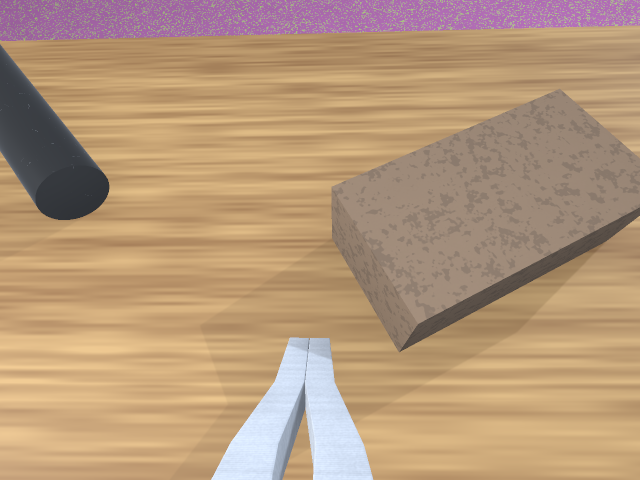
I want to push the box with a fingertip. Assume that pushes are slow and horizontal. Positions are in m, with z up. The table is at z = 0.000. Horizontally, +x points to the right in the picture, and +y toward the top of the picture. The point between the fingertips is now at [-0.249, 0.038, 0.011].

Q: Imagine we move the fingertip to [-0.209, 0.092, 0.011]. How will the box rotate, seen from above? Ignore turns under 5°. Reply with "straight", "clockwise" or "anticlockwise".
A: clockwise
